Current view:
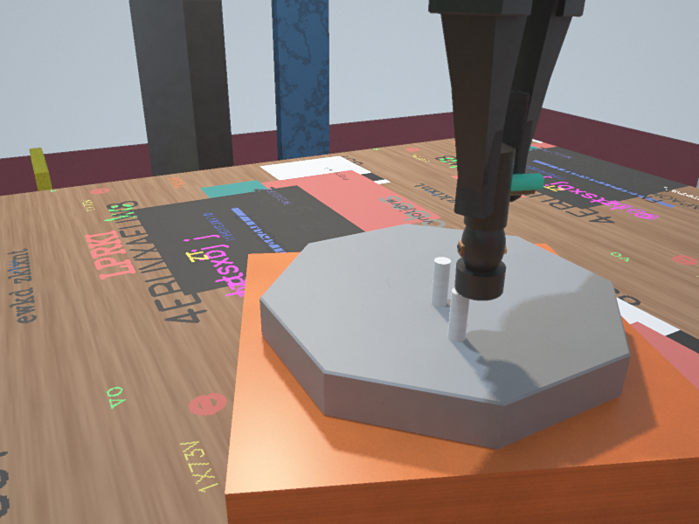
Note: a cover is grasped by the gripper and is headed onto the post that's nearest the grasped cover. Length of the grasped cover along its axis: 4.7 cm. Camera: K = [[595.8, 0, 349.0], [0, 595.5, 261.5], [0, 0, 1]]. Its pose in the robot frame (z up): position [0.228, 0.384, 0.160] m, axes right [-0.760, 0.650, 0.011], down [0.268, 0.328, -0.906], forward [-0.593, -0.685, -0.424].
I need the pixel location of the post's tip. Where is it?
(461, 291)

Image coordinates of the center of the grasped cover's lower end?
(478, 289)

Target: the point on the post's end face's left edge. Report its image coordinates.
(451, 290)

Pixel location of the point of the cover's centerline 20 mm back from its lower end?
(484, 232)

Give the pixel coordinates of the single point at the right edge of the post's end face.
(470, 292)

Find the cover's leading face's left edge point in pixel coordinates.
(454, 286)

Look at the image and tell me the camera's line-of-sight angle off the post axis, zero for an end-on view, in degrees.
63 degrees

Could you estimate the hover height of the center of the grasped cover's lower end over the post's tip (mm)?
2.3 mm

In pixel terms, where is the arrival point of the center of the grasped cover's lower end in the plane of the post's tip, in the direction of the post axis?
(478, 295)

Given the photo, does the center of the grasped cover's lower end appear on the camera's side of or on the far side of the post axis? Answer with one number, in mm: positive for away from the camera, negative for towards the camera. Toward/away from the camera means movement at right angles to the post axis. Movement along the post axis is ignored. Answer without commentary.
-1.4

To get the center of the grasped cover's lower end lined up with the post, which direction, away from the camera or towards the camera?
away

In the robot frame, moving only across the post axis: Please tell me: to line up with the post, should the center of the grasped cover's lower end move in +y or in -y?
-y

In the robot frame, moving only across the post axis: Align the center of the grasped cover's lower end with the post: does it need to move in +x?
yes

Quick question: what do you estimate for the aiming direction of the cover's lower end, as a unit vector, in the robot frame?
[-0.05, -0.01, -1.00]

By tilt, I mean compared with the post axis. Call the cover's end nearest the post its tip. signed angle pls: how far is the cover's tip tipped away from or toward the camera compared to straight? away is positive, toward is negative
+3°

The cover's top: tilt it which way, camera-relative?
Away from the camera.

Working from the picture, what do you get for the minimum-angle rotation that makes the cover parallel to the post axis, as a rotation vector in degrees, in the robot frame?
[1, -3, 0]

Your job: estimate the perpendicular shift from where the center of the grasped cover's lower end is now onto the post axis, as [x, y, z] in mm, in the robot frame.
[2.1, -5.3, 0.0]
